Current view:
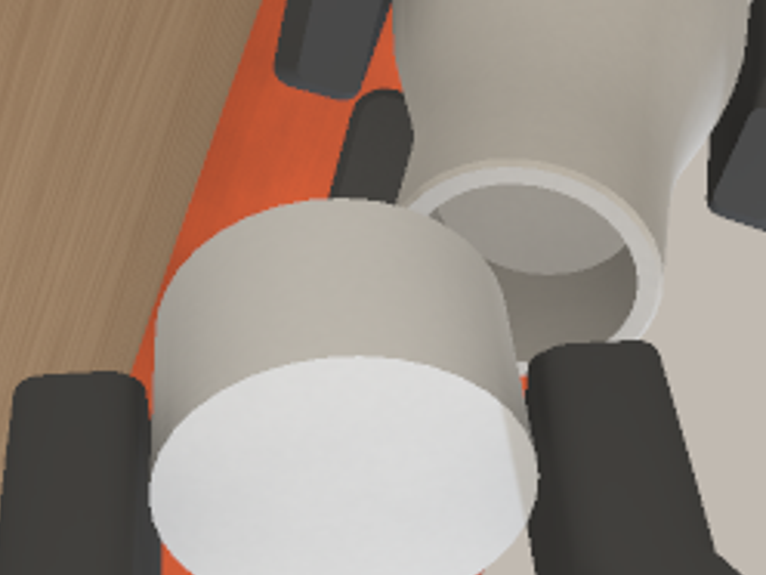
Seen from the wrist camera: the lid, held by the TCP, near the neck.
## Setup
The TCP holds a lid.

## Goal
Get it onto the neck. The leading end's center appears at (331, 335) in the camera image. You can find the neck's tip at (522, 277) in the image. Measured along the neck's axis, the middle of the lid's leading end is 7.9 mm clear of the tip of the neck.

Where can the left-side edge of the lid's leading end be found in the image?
(156, 322)

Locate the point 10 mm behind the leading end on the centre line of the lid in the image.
(340, 441)

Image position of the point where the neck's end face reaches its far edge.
(493, 370)

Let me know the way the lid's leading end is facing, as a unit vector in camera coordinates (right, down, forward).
[-0.04, -0.72, 0.69]

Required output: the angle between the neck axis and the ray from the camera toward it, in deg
41

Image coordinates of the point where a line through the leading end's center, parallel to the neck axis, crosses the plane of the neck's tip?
(354, 262)

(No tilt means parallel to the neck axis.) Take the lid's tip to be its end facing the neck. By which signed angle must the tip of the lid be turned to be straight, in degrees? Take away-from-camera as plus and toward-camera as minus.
-3°

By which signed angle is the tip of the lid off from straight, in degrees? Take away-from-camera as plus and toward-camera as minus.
+3°

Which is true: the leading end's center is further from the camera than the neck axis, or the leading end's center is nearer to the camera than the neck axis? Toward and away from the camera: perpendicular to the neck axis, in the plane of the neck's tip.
Further

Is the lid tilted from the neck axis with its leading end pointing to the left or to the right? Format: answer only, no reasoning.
Left

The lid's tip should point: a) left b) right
b

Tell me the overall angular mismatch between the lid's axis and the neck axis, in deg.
15
